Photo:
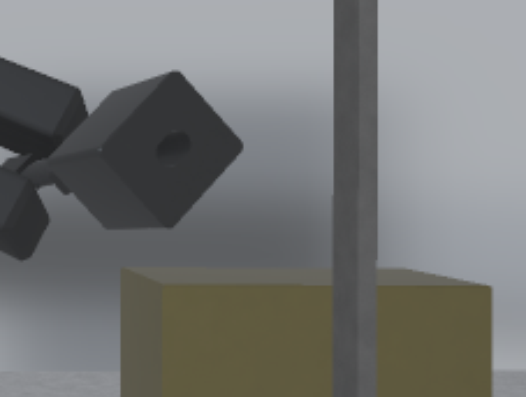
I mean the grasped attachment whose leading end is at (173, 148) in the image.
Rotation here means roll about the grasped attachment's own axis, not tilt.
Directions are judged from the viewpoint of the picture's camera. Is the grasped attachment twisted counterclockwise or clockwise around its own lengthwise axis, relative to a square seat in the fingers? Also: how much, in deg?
clockwise, 15.5°

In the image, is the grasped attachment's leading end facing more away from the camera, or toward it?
toward
